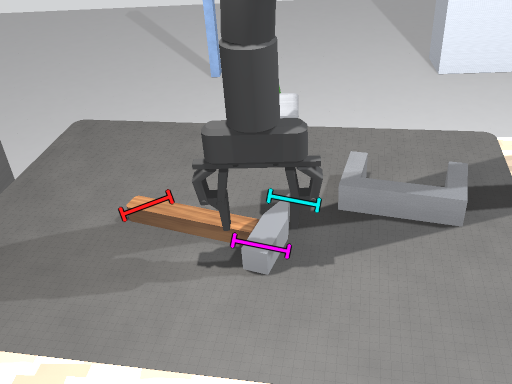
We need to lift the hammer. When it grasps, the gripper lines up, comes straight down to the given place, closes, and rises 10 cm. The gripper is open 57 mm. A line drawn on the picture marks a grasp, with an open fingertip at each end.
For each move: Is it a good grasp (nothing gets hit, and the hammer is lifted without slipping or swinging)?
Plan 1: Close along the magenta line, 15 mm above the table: Yes
